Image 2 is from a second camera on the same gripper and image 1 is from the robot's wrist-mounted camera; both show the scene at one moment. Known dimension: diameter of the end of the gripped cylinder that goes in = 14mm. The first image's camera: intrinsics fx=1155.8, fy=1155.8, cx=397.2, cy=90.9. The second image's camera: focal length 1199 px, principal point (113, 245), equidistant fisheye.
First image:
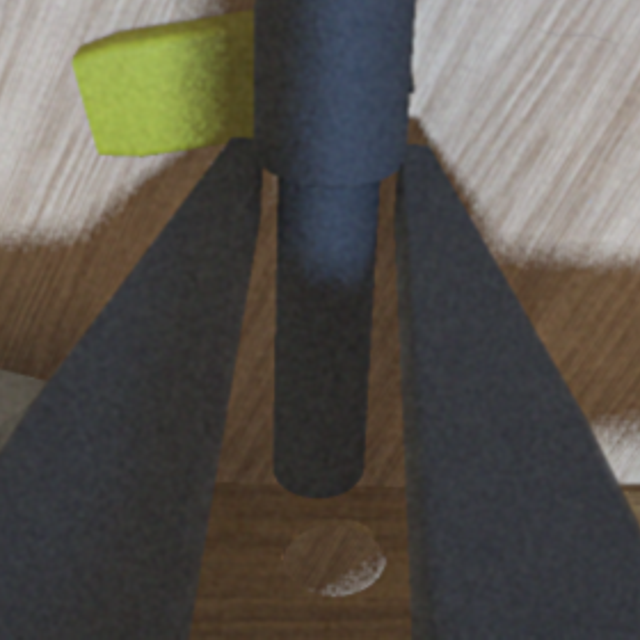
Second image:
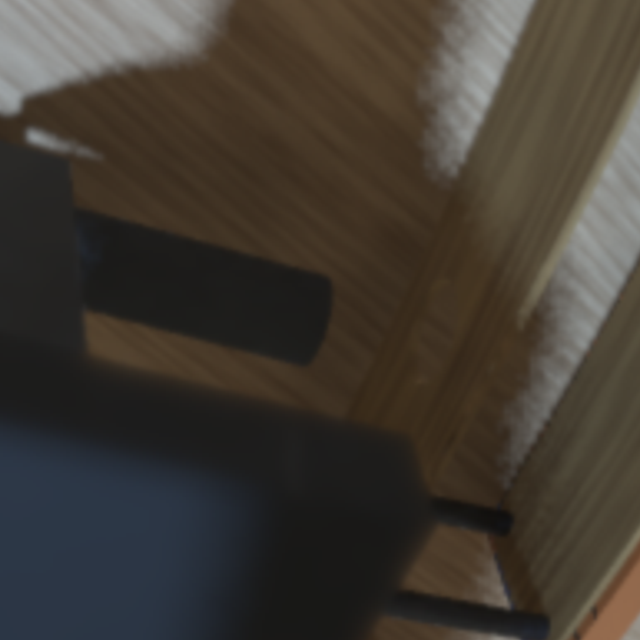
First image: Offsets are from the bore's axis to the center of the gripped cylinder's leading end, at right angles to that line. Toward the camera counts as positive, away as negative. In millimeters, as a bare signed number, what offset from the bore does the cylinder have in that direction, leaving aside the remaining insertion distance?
1

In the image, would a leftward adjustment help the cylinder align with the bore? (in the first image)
No

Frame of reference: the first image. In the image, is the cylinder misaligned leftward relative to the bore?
Yes

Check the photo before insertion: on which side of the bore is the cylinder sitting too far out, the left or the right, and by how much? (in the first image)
The left, 3 mm
